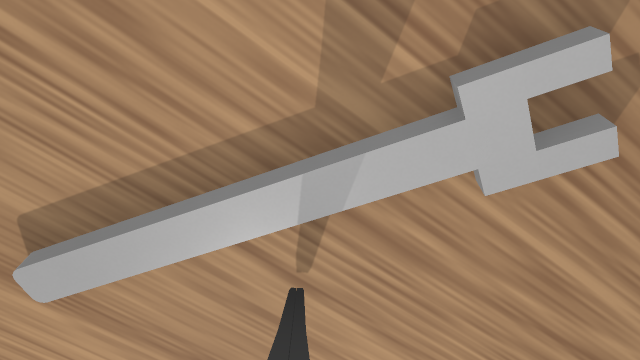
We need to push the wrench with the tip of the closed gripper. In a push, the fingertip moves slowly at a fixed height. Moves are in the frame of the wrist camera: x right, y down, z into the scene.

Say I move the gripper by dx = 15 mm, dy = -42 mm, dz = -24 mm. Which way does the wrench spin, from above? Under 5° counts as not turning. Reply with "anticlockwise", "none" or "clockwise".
anticlockwise

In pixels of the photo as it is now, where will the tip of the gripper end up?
(354, 145)

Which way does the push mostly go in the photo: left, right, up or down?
up

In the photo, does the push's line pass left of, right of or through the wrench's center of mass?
Right of it
